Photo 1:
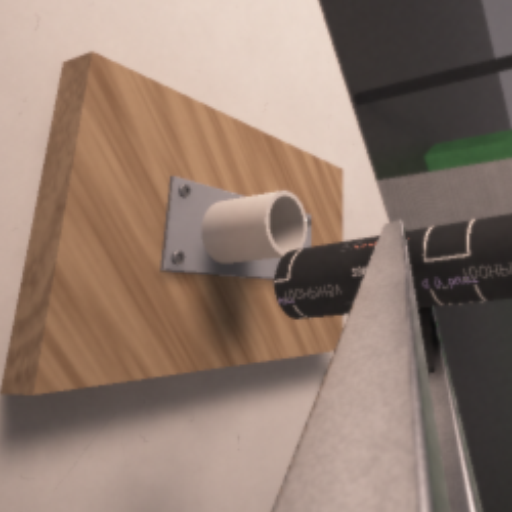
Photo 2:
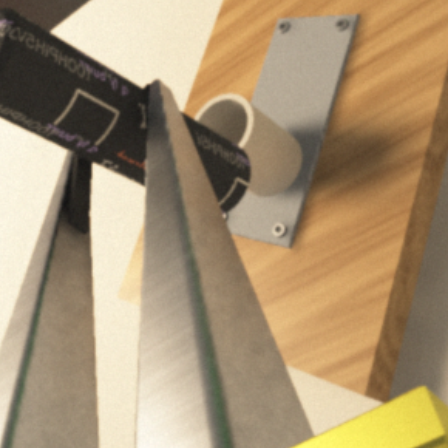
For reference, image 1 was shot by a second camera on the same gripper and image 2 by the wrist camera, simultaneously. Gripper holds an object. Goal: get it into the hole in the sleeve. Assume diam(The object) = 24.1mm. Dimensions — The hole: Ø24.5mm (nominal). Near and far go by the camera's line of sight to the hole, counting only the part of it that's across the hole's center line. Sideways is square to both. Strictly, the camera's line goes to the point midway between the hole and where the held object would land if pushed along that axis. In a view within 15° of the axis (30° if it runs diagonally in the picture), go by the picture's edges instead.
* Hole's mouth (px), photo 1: (287, 223)
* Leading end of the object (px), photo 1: (292, 284)
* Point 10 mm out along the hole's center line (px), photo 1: (306, 220)
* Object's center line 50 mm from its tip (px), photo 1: (419, 267)
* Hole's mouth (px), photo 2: (219, 128)
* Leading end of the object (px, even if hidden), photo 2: (222, 181)
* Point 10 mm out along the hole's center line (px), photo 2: (204, 117)
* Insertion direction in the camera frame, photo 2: [0.66, 0.43, 0.61]
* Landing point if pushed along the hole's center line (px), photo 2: (262, 206)
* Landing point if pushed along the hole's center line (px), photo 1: (241, 288)
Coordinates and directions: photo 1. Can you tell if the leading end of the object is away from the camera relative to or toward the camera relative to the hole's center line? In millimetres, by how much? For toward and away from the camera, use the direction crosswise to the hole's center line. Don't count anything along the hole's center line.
Toward, 30.4 mm
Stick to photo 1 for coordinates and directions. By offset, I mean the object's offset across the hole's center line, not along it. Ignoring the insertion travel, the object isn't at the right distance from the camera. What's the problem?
It's too close to the camera.
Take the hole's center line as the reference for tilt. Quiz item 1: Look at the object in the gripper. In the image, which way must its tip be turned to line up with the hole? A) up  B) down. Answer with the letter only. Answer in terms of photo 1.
A
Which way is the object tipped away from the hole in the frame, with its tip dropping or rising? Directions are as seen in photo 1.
dropping
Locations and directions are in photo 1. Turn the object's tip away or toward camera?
toward
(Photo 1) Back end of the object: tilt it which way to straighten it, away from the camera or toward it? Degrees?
Away from the camera, 2°
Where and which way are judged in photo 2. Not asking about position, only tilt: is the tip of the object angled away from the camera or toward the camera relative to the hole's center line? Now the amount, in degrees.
Toward, 1 degree
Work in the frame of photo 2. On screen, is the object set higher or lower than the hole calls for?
lower
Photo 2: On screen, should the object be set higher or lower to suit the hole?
higher
